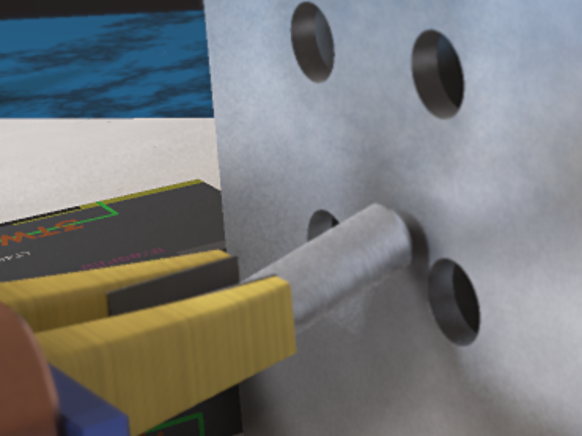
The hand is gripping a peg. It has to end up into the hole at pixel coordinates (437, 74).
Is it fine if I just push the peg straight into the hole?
Not yet. Tilt the peg's back end 14° up in the image and 6° towards the camera, pivoting on its tip. Move the peg 21 mm up in the image and 18 mm towards the camera. Then guide it straight in.
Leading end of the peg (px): (395, 231)
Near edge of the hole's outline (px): (461, 66)
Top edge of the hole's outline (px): (425, 30)
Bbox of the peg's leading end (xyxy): [379, 207, 412, 255]
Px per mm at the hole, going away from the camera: 3.8
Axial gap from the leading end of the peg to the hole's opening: 2 mm
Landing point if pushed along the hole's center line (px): (408, 227)
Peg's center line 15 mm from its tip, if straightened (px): (311, 256)
